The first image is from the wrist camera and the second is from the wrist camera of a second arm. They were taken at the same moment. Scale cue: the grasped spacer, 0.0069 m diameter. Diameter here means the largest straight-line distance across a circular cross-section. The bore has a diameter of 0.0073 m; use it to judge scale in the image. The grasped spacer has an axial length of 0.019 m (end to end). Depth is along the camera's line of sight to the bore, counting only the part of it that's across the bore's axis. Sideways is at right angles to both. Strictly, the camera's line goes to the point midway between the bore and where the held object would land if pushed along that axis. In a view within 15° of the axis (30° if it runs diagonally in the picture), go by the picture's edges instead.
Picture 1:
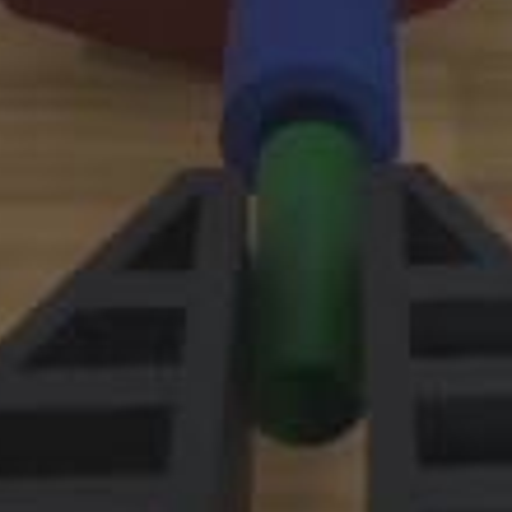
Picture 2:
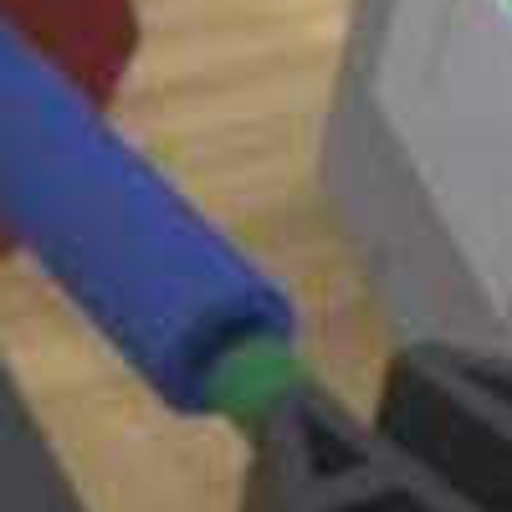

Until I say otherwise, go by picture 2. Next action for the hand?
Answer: It's lined up and straight, so push it straight in.
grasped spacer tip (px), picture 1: (309, 164)
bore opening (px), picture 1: (310, 138)
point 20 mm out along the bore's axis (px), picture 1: (305, 384)
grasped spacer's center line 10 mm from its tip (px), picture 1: (307, 282)
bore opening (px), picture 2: (228, 354)
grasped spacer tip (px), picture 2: (247, 374)
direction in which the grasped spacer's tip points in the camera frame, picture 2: [-0.41, -0.60, 0.69]
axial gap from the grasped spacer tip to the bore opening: 2.5 mm
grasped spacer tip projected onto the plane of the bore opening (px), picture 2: (228, 354)
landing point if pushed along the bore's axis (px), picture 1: (310, 137)
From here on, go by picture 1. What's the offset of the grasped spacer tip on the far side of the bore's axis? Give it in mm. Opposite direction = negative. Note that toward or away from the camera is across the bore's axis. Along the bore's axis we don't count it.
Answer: 0.0
